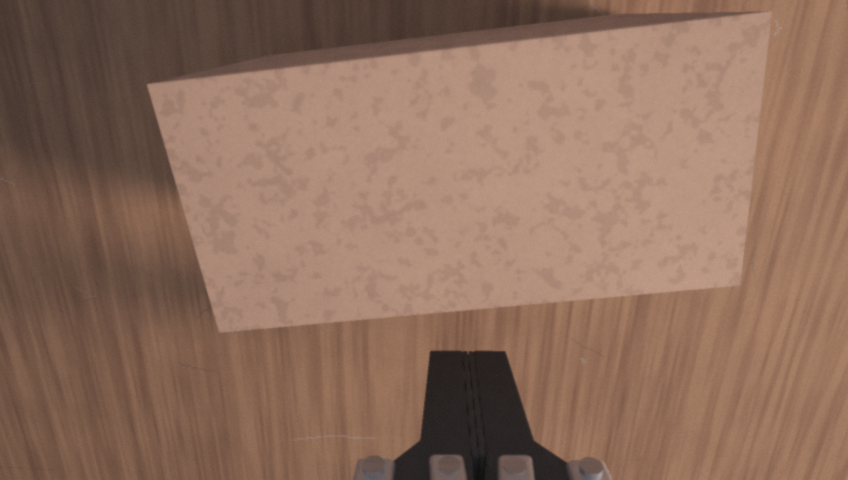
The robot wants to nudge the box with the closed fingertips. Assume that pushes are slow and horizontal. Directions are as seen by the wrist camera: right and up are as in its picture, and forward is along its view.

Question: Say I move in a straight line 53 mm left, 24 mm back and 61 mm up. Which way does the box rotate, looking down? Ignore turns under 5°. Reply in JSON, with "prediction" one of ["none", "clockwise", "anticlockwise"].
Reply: {"prediction": "clockwise"}
